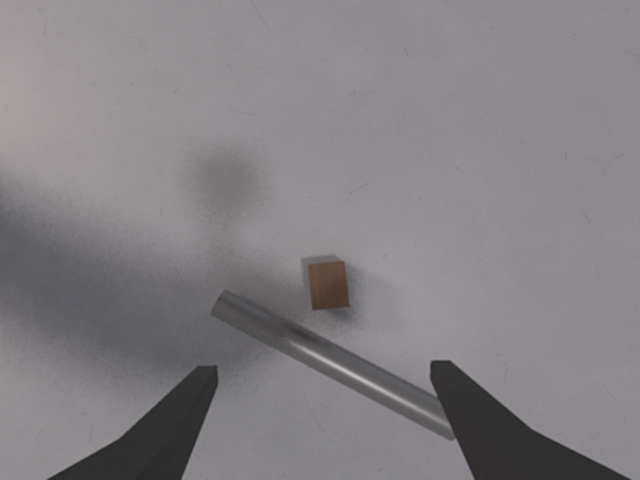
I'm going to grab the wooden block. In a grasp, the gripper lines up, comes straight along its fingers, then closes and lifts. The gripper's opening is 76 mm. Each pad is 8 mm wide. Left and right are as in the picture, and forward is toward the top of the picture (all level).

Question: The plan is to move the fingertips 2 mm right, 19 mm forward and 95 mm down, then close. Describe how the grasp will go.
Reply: The fingers miss it, and close on air.

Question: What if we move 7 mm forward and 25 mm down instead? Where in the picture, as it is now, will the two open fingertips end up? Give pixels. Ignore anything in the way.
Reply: [235, 337] and [412, 333]

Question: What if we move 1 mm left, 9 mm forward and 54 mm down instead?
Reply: [247, 320] and [395, 317]
